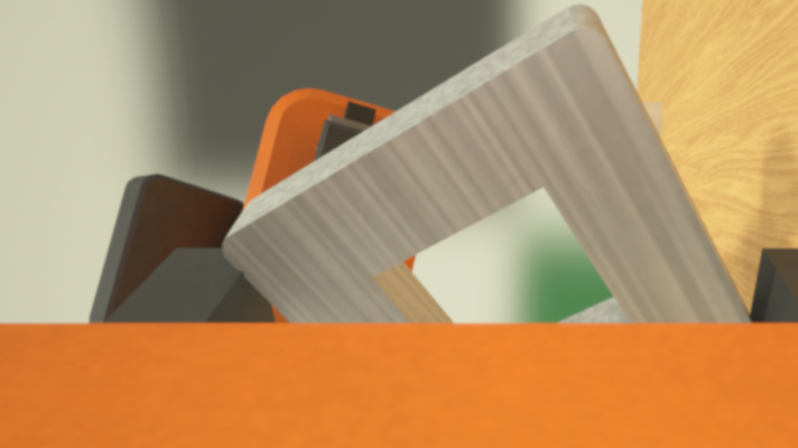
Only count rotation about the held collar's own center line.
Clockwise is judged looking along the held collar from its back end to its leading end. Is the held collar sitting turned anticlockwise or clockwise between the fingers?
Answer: anticlockwise
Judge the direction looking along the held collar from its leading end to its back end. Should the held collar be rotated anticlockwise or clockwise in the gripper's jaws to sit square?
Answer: anticlockwise
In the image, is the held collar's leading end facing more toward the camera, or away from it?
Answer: away
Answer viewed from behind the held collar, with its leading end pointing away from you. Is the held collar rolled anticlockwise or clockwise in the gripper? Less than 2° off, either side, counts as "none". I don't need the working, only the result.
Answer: anticlockwise
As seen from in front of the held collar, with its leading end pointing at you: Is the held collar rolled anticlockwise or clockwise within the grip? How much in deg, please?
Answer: 31° clockwise
